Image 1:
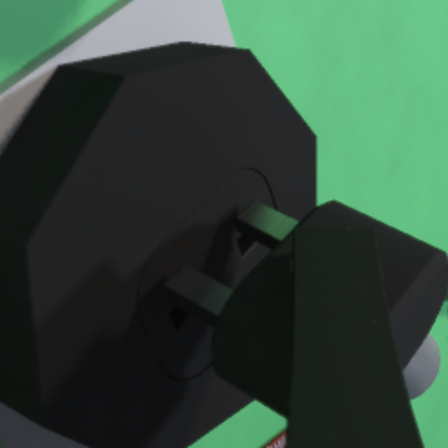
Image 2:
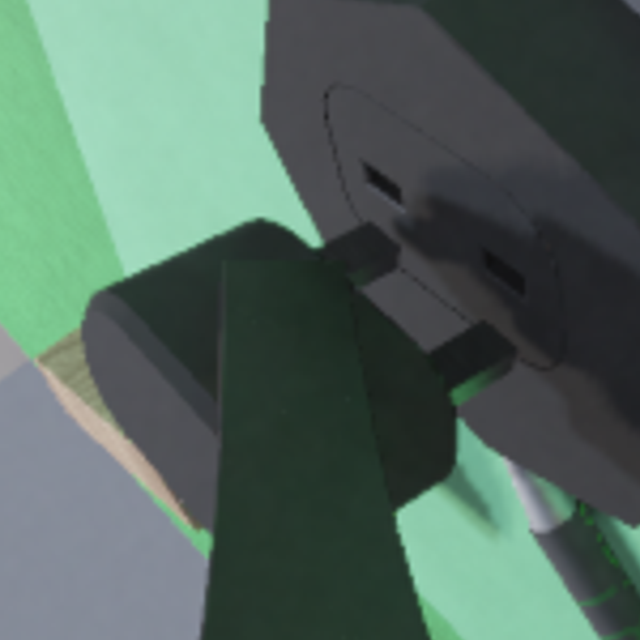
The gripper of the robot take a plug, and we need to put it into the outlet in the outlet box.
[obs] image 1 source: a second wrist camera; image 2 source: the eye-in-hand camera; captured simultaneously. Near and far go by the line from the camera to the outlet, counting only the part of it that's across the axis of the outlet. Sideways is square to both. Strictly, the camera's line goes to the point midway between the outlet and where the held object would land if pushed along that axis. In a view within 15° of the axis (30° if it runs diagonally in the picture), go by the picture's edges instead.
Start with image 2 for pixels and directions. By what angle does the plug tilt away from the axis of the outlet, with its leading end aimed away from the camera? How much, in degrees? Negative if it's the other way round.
13
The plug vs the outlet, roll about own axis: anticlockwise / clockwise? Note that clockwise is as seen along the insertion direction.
clockwise
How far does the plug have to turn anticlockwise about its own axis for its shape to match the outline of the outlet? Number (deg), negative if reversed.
5
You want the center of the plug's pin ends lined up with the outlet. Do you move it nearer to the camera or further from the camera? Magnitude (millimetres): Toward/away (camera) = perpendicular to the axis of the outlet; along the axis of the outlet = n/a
nearer, 6.9 mm
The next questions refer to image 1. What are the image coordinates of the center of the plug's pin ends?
[210, 246]
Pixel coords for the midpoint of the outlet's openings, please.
[218, 272]
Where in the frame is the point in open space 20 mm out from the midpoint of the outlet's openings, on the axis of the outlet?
[297, 299]
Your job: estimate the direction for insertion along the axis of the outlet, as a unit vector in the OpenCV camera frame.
[-0.78, -0.16, 0.61]
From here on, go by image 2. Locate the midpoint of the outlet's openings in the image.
[440, 228]
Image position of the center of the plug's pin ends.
[442, 291]
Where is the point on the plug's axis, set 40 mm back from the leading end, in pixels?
[185, 432]
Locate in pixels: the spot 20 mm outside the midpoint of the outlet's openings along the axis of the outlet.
[318, 323]
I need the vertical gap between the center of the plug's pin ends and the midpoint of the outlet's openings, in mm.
2.4 mm
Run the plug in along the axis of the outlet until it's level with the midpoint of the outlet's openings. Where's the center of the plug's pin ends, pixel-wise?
[455, 280]
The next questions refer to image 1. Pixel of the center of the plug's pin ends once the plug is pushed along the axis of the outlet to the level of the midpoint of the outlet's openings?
[201, 243]
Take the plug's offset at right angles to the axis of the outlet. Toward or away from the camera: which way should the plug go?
Away from the camera
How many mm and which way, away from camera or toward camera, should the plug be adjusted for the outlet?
8.3 mm away from the camera.
